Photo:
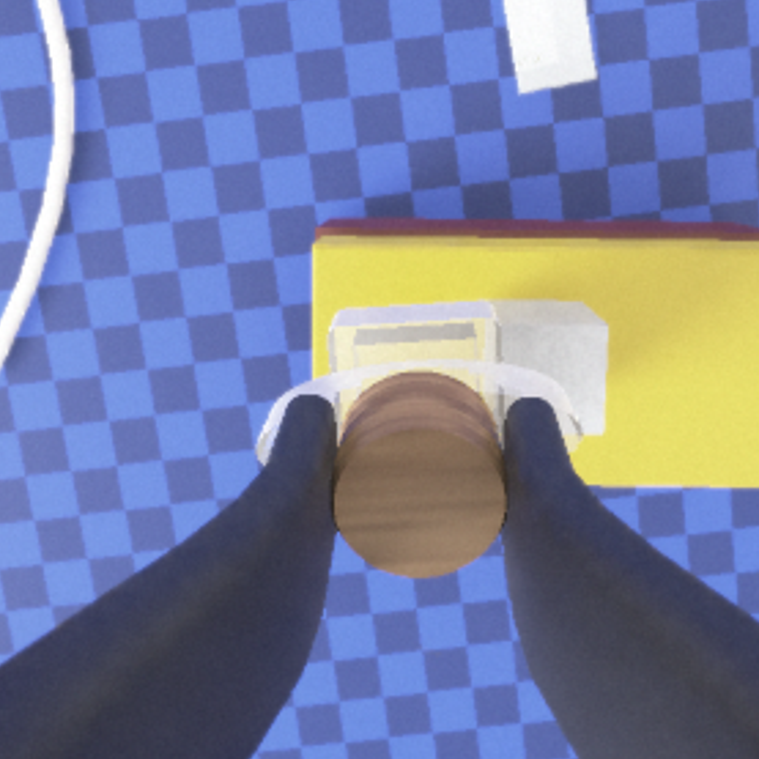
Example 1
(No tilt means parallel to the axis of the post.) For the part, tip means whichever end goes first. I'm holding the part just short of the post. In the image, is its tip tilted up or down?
Up

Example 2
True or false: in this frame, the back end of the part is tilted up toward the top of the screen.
False

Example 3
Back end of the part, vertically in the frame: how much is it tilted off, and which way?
3.7°, down

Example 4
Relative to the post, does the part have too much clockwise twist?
No.

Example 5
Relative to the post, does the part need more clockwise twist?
Yes.

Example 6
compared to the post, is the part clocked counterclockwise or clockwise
counterclockwise

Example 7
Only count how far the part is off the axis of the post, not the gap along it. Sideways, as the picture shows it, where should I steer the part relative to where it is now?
Further right

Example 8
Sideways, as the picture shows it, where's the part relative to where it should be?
Too far left

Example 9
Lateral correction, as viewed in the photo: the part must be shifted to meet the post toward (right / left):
Right

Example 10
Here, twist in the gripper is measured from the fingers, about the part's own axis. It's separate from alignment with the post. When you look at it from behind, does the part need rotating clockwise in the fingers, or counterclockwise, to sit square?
clockwise

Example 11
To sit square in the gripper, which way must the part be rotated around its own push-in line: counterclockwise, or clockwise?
It must be rotated clockwise, by 4.2 degrees.

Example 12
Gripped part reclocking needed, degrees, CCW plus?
-4.2°
